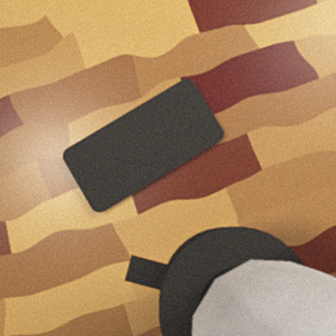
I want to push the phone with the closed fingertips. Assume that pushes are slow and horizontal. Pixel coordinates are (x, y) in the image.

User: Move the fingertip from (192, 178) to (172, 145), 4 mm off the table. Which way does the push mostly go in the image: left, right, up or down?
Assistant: up

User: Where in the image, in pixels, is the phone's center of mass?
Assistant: (143, 145)

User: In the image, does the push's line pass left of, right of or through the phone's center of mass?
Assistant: Right of it

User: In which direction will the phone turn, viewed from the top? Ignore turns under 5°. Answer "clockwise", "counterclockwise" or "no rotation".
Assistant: counterclockwise
